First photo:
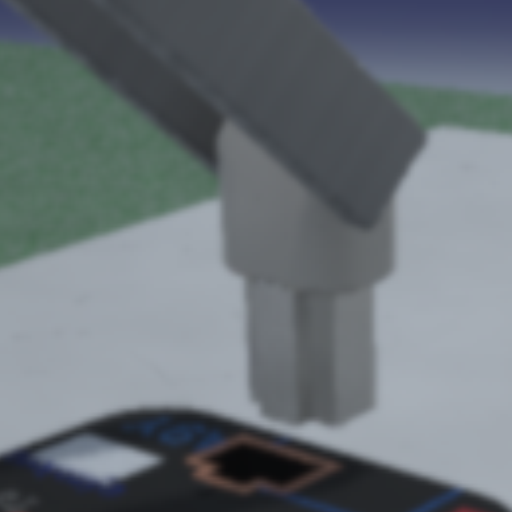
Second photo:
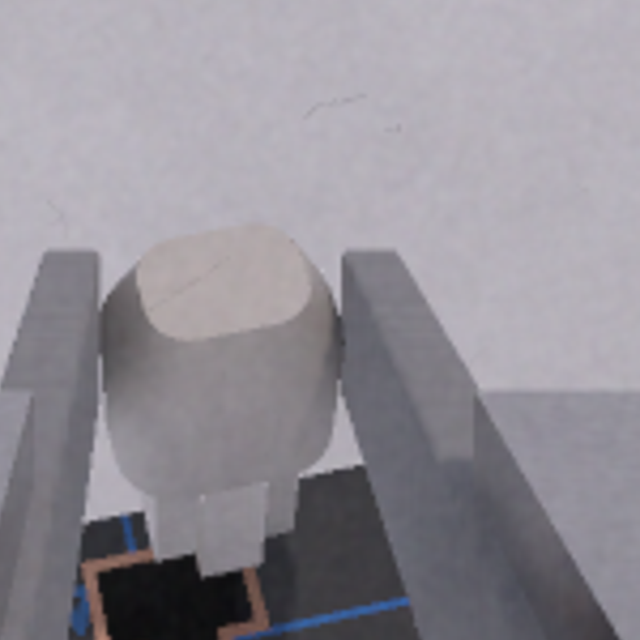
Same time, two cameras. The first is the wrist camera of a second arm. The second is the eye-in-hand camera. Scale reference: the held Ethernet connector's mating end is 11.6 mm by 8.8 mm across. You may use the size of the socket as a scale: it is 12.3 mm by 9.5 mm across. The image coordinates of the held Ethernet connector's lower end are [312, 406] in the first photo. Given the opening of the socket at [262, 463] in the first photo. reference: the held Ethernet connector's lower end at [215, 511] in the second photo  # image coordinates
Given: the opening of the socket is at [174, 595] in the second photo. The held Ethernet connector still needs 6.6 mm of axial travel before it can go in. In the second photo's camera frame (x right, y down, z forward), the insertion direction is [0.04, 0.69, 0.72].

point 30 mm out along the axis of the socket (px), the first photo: [250, 185]
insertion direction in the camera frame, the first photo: [-0.03, 0.92, 0.39]
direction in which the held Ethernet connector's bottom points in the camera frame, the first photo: [-0.03, 0.90, 0.43]
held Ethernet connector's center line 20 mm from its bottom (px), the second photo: [219, 385]
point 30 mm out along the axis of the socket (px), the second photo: [159, 404]
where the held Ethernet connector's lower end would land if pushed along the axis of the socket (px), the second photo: [216, 549]
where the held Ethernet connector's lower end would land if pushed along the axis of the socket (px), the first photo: [314, 463]

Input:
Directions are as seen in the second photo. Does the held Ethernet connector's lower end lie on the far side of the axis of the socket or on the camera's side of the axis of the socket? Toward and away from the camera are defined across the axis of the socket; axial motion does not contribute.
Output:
far side

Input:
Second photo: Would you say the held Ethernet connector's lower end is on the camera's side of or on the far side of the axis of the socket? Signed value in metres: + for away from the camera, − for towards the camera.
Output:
+0.0040

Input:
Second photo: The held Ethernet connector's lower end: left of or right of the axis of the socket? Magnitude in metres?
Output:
0.0038 m right

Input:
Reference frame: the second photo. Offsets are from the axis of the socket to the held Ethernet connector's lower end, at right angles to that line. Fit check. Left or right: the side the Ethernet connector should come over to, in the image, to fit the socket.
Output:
Left

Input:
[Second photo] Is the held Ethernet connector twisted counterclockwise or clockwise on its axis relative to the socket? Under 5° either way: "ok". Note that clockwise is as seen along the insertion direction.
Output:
ok
